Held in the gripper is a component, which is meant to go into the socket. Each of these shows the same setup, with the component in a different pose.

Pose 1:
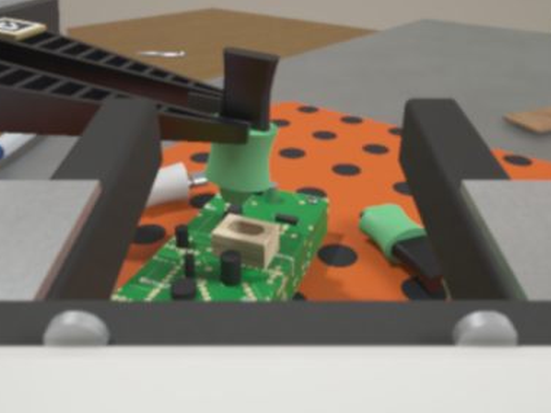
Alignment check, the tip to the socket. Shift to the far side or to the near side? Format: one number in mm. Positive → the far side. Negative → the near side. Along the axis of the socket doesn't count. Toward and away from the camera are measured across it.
-2.1
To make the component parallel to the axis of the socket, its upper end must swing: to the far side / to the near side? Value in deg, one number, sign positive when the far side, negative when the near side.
3.3
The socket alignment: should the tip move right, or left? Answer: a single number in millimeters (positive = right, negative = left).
3.7
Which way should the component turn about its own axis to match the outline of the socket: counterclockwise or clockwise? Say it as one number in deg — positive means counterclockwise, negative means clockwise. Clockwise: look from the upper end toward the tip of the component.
-11.2
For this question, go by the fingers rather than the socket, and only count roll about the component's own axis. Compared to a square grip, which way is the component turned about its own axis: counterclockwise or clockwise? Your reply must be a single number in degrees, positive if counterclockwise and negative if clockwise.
0.0
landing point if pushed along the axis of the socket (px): (234, 224)

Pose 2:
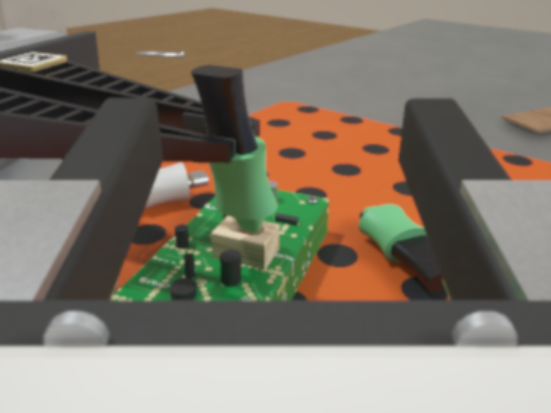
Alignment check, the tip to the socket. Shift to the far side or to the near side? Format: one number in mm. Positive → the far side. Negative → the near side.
11.7
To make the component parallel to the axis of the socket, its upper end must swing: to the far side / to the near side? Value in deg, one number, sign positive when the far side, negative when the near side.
3.3
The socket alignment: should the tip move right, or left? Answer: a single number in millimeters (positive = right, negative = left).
-1.5
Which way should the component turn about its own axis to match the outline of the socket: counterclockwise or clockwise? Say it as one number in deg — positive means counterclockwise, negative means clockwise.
19.6
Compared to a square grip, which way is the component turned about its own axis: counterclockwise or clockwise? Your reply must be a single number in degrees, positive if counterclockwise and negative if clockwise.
-20.1
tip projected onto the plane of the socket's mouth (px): (250, 248)

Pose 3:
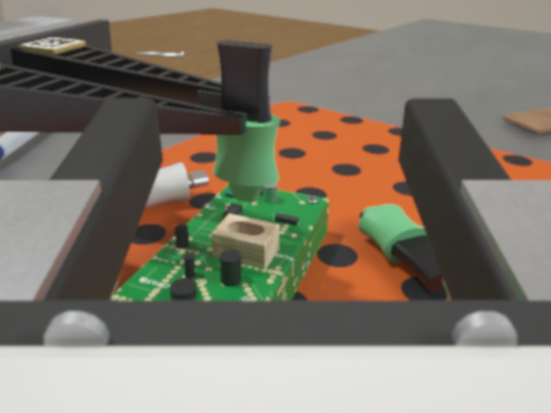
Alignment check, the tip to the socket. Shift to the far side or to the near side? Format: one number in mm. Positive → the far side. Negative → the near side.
0.0
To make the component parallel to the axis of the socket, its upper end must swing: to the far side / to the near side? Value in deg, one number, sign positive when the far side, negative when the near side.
0.0
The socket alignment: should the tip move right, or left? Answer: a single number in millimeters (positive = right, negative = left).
0.0
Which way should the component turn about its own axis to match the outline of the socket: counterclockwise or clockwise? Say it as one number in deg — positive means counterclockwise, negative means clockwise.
0.0
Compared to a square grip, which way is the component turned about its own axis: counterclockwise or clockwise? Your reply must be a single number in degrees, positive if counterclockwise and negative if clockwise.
0.0
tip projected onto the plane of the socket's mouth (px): (246, 228)

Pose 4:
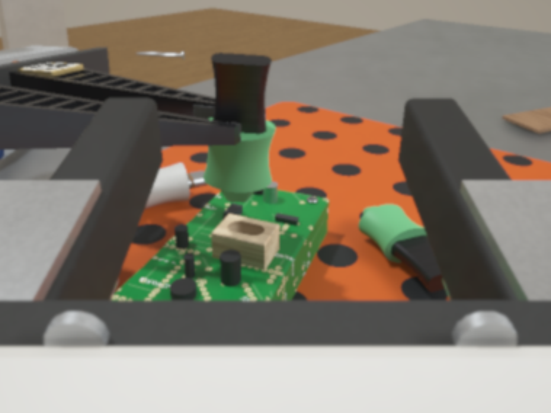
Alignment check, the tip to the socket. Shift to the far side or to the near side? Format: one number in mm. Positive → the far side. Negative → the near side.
-3.2
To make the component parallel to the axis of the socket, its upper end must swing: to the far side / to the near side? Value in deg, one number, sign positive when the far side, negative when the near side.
11.6
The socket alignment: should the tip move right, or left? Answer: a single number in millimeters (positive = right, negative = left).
2.8
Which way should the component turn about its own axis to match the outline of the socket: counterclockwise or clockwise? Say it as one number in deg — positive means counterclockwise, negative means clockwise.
-20.9
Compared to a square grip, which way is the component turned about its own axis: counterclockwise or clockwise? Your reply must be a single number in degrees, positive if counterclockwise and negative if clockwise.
22.1
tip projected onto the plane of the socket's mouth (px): (237, 223)
